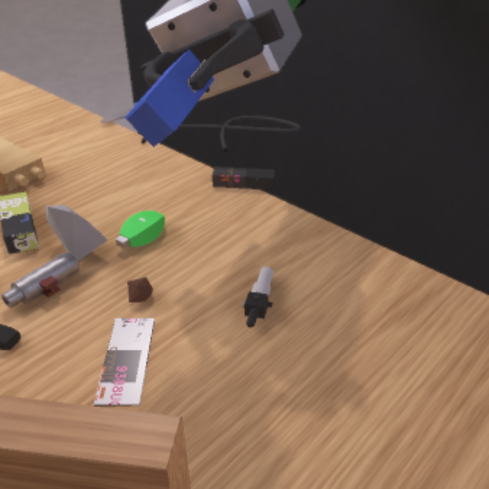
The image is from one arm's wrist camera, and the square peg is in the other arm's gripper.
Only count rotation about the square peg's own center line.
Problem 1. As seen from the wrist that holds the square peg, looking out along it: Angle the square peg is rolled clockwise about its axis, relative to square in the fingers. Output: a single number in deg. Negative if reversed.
15

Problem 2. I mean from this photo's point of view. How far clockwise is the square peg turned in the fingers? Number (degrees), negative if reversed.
-15

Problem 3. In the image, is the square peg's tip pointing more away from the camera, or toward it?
Toward
